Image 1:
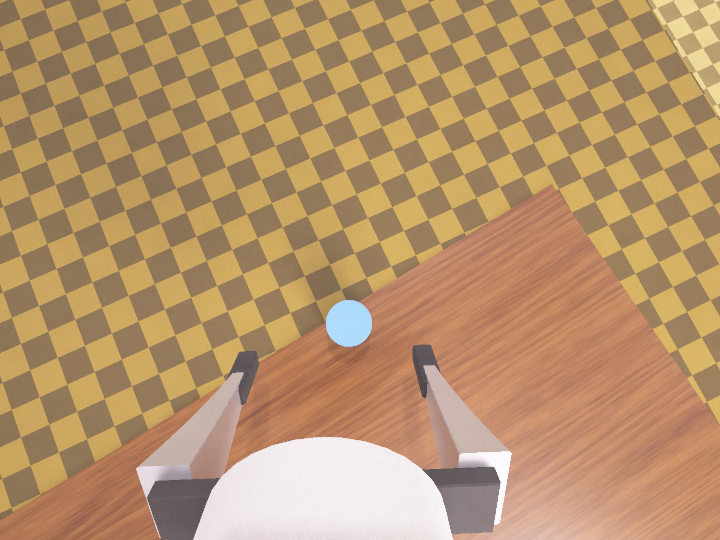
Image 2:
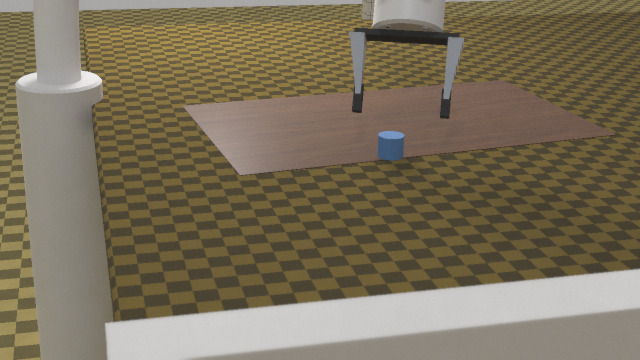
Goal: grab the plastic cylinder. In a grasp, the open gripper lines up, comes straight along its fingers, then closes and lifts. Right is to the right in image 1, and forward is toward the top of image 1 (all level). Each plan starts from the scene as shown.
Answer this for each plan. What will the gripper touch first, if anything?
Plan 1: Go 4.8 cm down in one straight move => The table
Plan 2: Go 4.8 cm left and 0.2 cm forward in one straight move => Nothing
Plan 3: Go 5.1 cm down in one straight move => The table
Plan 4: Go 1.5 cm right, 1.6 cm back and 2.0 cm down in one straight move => Nothing
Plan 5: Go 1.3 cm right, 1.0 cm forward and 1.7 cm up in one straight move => Nothing
